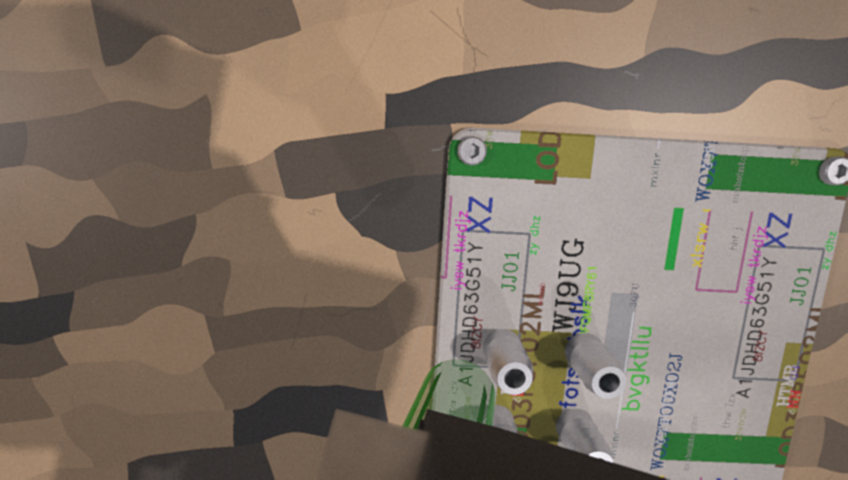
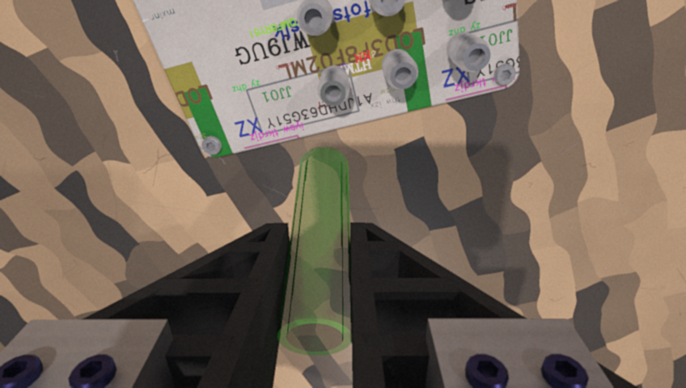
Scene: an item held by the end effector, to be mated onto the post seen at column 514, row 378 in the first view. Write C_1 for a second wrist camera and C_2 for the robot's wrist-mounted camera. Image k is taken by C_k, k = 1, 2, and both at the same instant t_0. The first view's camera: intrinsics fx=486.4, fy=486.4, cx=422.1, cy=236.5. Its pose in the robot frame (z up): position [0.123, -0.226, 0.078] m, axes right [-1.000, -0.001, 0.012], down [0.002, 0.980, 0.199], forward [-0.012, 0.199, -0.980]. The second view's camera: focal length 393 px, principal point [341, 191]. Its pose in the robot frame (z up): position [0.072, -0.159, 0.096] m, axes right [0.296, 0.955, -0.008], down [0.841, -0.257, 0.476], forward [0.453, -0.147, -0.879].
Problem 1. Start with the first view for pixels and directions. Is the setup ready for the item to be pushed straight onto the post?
Not yet. Tilt the item's rear end 11° to the right and 7° away from the viewer, pivoting on its leading end. Shift the item 12.1 mm to the right and 10.8 mm away from the viewer. Then push it straight on.
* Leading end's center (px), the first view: [458, 393]
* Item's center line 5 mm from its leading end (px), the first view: [454, 406]
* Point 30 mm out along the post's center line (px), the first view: [550, 464]
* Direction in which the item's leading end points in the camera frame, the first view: [0.21, -0.14, 0.97]
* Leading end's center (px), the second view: [324, 166]
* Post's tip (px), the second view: [333, 93]
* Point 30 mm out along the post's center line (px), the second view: [329, 125]
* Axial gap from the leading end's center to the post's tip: 18.9 mm
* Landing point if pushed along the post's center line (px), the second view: [326, 142]
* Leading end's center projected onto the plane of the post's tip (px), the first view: [451, 351]

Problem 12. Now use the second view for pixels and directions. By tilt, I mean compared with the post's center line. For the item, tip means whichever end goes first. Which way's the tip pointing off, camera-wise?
Toward the camera.

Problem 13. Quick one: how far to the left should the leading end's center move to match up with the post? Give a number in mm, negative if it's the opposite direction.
-0.3

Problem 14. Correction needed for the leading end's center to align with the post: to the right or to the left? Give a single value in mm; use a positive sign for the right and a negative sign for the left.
0.3
